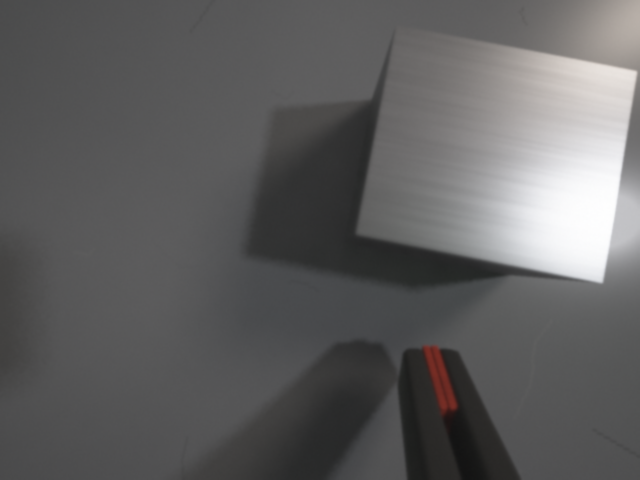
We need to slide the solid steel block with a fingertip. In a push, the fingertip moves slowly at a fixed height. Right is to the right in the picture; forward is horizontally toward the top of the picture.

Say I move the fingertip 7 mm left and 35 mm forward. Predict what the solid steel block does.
It slides, and turns clockwise by about 25° (seen from above).
